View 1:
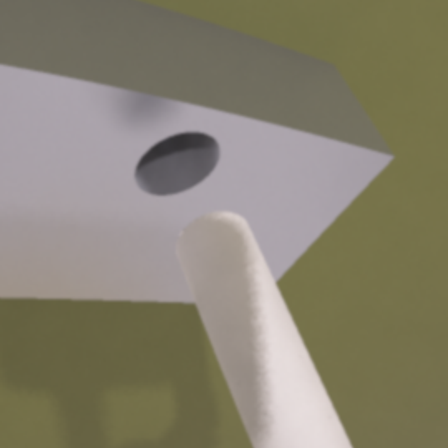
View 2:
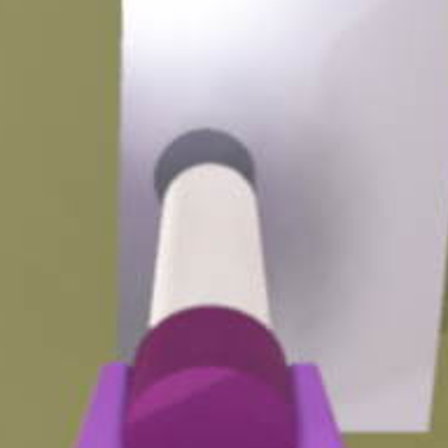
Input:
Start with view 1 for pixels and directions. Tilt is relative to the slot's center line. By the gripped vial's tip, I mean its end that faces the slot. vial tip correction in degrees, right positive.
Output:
-1.5
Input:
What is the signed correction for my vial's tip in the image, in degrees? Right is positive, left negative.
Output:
-1.5°
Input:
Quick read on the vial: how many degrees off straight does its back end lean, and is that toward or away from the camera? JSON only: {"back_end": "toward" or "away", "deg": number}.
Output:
{"back_end": "toward", "deg": 4.7}
